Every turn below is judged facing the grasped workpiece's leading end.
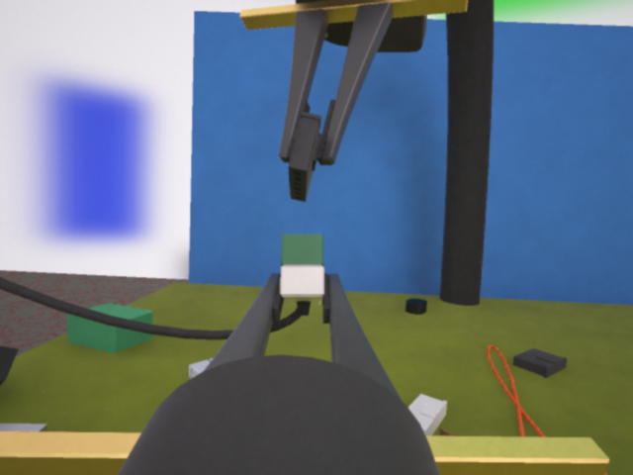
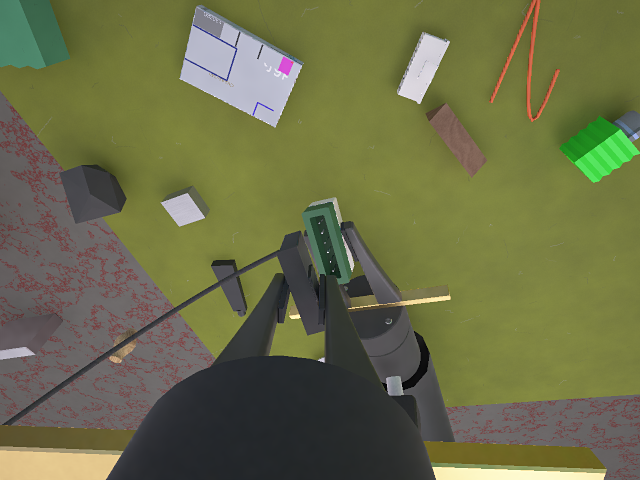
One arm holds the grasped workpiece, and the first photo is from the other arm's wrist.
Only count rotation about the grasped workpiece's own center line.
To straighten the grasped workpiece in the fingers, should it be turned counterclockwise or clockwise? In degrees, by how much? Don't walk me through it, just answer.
counterclockwise, 19.9°
